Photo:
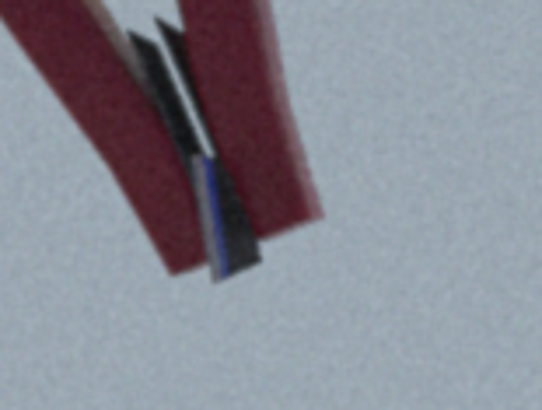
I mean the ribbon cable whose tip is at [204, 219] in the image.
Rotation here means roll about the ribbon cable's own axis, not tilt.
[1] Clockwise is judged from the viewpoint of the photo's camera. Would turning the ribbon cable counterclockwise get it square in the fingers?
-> yes

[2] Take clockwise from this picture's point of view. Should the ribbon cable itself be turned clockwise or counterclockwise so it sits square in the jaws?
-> counterclockwise
